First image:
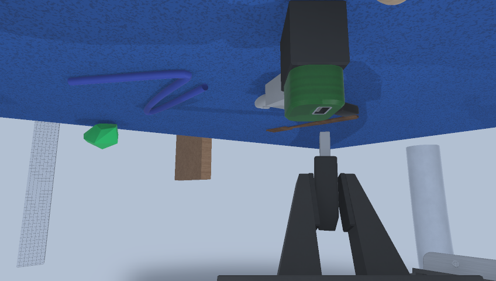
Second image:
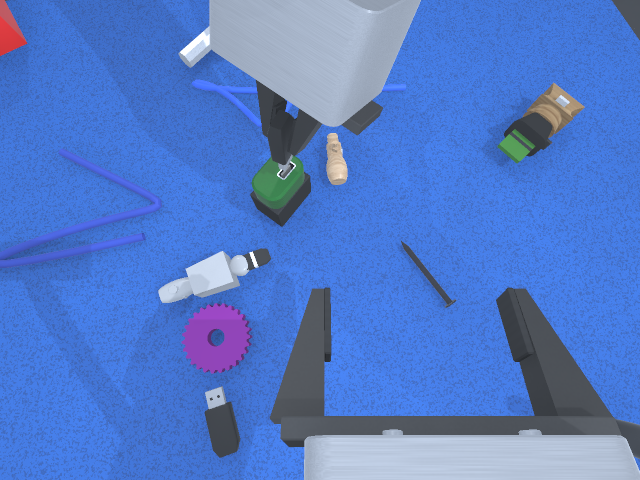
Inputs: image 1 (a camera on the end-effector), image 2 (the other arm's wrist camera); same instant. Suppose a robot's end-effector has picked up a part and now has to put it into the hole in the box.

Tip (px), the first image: (324, 134)
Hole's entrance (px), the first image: (321, 110)
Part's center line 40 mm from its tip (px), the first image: (326, 220)
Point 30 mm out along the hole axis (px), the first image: (324, 172)
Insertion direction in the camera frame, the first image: [0.00, -0.99, 0.16]
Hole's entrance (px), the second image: (286, 170)
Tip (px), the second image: (285, 162)
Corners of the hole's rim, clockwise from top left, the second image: (289, 161), (294, 165), (283, 178), (277, 174)
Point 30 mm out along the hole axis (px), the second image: (282, 148)
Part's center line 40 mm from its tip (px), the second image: (280, 124)
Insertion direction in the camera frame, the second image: [-0.01, 0.25, 0.97]
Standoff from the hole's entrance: 12 mm
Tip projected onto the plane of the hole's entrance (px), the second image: (287, 170)
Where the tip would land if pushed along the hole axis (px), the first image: (323, 110)
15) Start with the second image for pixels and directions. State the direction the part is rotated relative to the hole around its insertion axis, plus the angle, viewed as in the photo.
counterclockwise, 12°
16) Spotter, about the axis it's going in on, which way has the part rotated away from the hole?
Counterclockwise
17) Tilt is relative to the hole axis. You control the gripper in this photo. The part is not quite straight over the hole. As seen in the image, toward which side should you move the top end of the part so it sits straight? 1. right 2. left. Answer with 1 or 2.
2
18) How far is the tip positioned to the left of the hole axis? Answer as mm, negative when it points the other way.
-1
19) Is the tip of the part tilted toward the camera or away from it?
toward
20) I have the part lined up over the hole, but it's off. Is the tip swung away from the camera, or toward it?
Toward the camera.
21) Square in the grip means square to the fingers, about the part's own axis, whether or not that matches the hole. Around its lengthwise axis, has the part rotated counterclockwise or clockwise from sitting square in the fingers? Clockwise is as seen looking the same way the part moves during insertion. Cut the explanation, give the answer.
Counterclockwise
